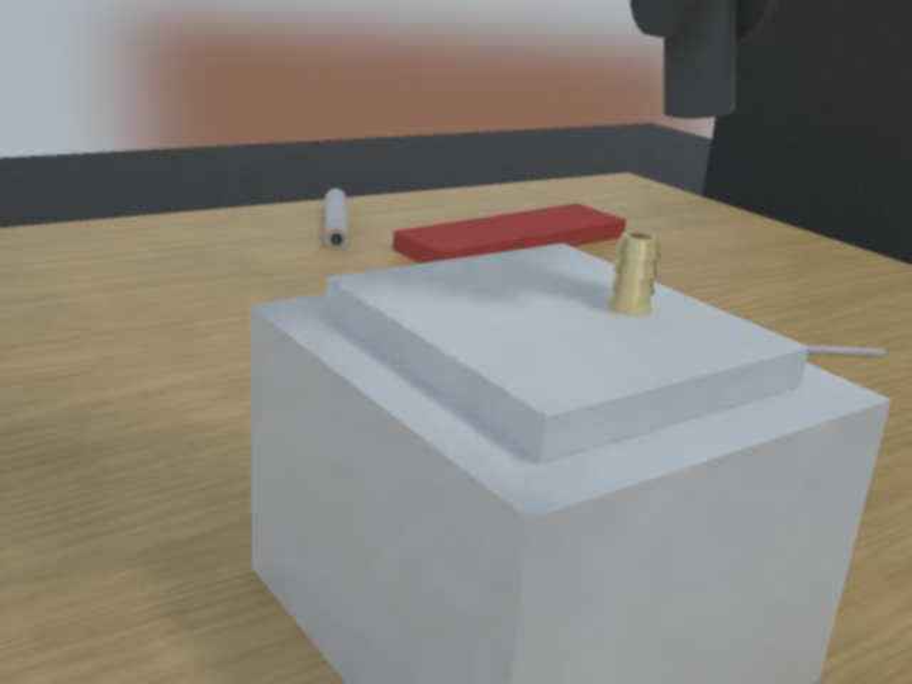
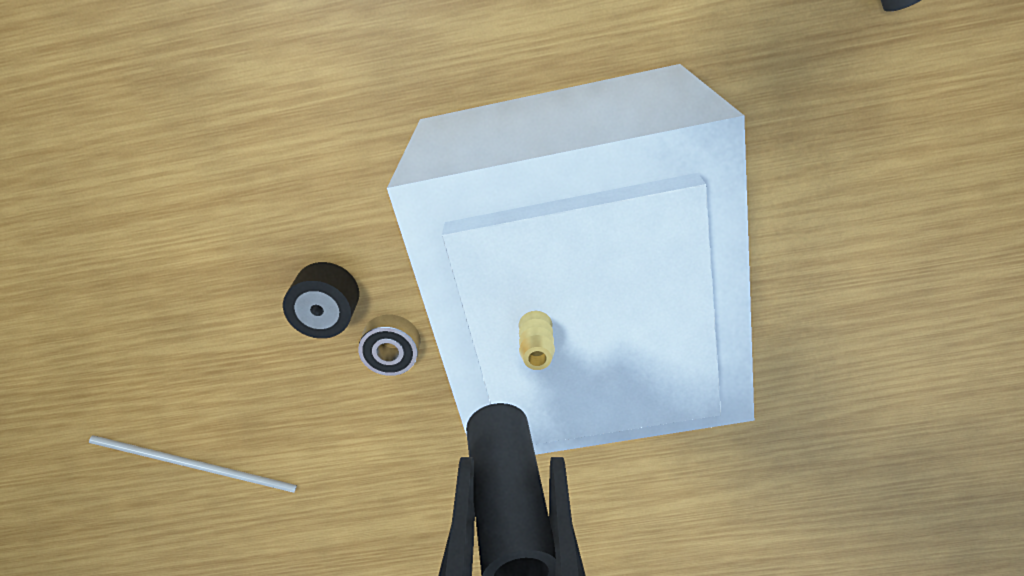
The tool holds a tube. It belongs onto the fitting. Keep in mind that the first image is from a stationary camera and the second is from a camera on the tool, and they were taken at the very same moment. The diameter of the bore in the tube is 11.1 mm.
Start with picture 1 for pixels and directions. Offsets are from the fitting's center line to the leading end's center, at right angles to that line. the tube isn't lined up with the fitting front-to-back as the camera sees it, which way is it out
back, away from the camera

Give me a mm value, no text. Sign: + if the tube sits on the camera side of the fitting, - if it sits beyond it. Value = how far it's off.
-6.8

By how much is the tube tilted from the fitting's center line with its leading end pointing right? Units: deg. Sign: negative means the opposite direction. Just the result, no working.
8

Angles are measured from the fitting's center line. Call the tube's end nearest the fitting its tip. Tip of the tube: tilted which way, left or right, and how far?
8° to the right
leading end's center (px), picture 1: (698, 112)
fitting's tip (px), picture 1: (640, 236)
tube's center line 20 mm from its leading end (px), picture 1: (699, 20)
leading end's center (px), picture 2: (497, 425)
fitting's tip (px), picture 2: (537, 358)
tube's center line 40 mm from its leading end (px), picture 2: (520, 567)
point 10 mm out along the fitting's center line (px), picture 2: (538, 379)
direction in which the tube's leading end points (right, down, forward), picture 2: [-0.13, -0.53, 0.83]
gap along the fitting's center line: 28.5 mm
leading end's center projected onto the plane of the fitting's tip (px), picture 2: (499, 359)
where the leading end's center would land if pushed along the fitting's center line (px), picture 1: (679, 233)
